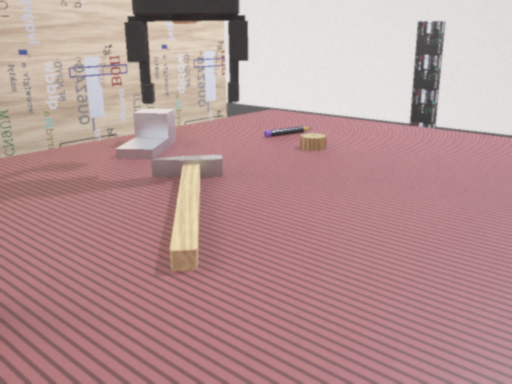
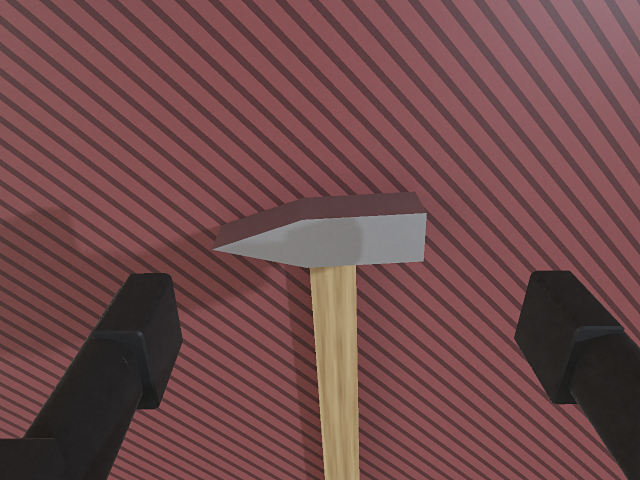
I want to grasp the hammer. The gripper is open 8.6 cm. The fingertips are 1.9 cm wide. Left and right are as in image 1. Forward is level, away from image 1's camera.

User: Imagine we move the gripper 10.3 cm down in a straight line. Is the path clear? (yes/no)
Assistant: no
